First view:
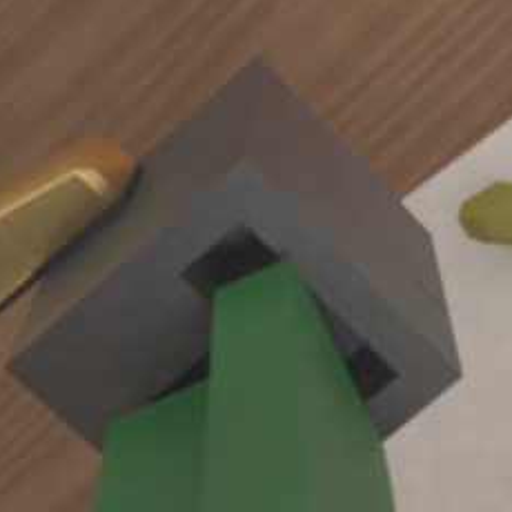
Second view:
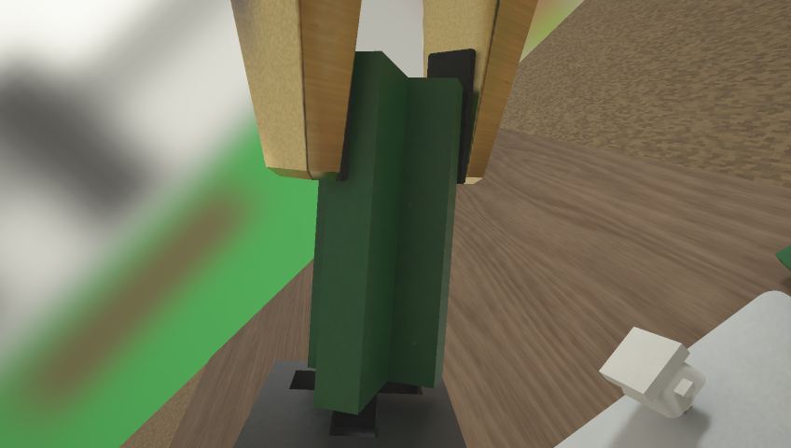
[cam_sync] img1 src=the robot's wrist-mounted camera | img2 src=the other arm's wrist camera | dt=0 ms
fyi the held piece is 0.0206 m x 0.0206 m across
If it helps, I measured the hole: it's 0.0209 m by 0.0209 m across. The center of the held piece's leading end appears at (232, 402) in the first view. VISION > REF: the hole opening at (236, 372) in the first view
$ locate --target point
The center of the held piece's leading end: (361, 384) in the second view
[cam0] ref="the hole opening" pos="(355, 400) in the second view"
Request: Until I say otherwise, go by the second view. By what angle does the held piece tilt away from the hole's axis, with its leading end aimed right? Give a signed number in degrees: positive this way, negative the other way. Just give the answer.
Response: -0.3
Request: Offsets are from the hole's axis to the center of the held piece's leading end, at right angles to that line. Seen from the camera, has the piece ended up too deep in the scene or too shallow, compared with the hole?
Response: Too shallow
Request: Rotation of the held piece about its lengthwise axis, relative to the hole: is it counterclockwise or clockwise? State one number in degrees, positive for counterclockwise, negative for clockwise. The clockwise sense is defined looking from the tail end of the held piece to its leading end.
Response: -18.7
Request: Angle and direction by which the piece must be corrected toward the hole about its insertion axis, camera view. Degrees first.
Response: 18.7° counterclockwise
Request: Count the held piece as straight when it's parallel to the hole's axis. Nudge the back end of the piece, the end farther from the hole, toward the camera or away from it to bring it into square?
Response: Toward the camera
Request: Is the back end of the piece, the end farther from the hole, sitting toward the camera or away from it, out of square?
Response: Away from it
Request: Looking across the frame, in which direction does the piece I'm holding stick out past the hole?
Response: To the right.
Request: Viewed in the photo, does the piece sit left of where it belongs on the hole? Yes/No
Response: No
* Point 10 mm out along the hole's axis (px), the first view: (229, 438)
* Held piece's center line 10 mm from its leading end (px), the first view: (230, 470)
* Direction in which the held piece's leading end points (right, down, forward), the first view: [-0.11, -0.20, 0.97]
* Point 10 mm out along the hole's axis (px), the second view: (359, 336)
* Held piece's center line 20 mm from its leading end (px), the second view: (370, 250)
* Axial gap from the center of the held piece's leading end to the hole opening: 3 mm
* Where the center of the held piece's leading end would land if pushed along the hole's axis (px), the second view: (360, 403)
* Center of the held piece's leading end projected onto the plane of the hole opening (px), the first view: (234, 383)
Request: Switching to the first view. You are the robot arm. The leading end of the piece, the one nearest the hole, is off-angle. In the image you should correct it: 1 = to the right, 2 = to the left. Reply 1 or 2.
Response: 1
